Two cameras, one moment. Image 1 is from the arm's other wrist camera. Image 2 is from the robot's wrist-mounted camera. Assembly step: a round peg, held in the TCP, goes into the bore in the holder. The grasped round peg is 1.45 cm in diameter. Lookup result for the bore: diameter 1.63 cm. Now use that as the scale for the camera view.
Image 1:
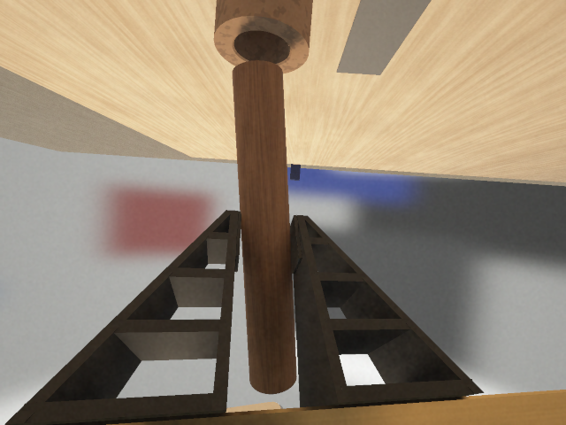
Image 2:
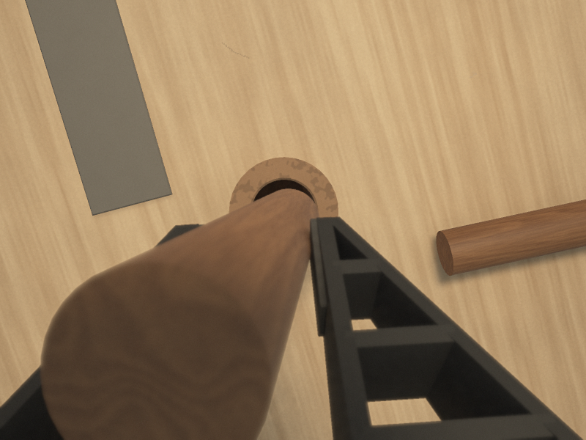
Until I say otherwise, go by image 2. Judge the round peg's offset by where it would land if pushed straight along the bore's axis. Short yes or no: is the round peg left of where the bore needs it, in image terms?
No
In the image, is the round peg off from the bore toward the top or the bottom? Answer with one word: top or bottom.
bottom
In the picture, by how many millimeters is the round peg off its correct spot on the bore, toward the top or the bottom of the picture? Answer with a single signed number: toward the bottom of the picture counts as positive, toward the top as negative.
+1.0 mm
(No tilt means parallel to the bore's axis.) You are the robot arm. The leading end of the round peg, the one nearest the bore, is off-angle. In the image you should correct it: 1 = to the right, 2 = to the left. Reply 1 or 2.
2
